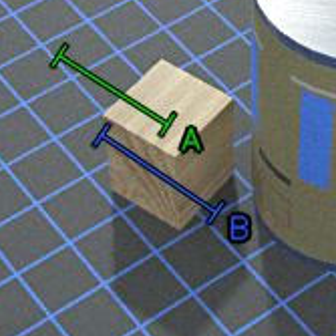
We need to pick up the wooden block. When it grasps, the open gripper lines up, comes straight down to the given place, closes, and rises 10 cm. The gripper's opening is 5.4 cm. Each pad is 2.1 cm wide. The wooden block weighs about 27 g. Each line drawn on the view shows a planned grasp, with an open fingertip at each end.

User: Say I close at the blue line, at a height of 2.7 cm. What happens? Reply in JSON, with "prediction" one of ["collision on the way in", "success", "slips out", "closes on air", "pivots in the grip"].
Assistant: {"prediction": "success"}
